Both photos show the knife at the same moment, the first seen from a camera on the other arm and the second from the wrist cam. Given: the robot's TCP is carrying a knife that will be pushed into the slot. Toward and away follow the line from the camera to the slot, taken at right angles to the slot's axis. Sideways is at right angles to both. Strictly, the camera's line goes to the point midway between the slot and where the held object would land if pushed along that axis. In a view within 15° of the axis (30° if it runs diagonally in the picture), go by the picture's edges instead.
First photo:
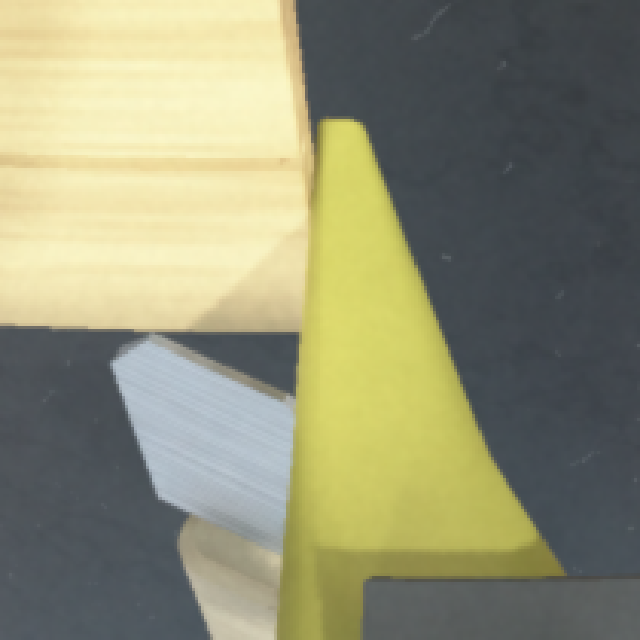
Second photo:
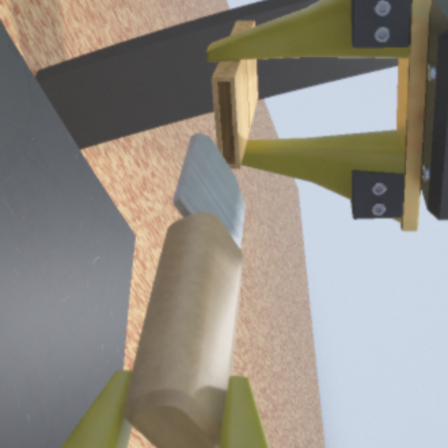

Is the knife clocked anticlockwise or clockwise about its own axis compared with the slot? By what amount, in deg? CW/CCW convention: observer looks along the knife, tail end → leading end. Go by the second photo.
anticlockwise, 26 deg

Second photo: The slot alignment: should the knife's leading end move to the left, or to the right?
left

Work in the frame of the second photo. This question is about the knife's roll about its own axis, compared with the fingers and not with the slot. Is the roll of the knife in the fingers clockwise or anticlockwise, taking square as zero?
anticlockwise

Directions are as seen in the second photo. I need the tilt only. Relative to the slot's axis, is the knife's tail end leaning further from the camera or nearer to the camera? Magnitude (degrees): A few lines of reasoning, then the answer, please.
If it were straight, the knife would be seen about 31° from end-on
It's seen about 30° from end-on
Its tail end leans 31 - 30 = 1° nearer to the camera, so its leading end points further from the camera
Final answer: nearer, 1 deg

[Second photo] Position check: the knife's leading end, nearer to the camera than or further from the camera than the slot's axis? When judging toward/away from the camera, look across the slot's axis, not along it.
further

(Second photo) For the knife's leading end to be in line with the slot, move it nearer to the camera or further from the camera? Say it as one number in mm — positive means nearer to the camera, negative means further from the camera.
3.6

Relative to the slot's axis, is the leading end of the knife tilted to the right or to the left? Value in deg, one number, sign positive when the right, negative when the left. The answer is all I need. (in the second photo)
-3
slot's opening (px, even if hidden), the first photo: [154, 297]
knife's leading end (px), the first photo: [216, 367]
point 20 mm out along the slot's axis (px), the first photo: [186, 393]
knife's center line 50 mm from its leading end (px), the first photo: [267, 564]
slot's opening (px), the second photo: [226, 124]
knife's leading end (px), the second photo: [221, 157]
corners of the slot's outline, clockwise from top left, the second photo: [217, 82], [229, 82], [235, 164], [223, 164]
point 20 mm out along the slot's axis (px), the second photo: [216, 157]
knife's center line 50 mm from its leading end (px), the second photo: [201, 264]
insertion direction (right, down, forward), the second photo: [0.01, -0.58, 0.82]
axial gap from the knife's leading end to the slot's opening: 13.3 mm
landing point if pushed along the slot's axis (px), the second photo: [228, 136]
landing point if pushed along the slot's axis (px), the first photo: [197, 301]

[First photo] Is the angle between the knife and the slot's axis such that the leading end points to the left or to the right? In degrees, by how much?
right, 1 deg
